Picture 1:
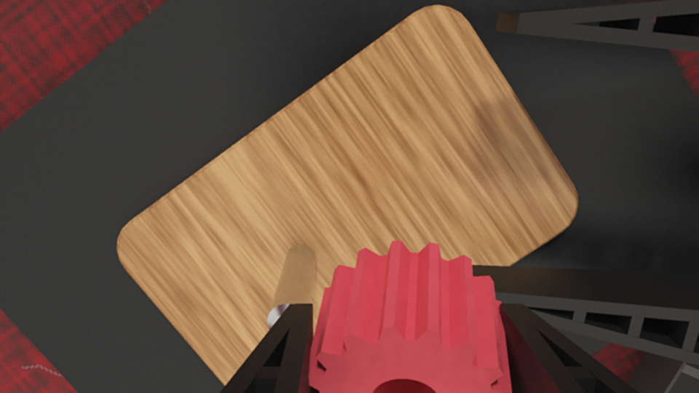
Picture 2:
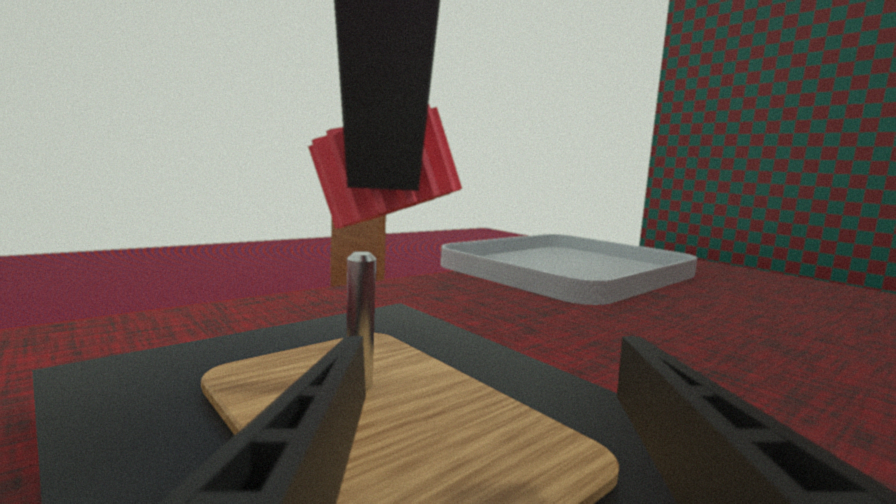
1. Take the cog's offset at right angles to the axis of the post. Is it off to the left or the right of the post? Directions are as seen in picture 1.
right
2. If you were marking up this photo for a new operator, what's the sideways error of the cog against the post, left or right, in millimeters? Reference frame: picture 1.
Right, 22 mm
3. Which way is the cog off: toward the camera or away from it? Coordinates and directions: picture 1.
Toward the camera, 10 mm.
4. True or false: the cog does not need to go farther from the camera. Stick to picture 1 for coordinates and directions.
False
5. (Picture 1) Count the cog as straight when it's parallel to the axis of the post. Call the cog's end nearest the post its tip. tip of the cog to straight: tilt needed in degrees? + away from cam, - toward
+20.1°
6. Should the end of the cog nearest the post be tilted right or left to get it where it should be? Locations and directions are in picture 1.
left
